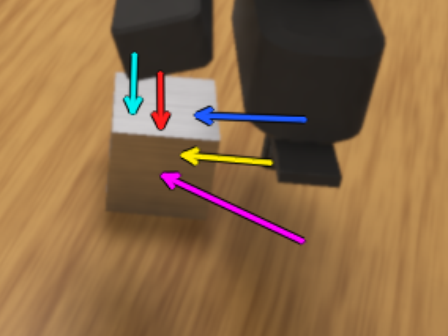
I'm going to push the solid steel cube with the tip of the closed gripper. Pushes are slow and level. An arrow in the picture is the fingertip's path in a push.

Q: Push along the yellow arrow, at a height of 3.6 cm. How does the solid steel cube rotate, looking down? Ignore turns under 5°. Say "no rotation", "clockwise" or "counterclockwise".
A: clockwise
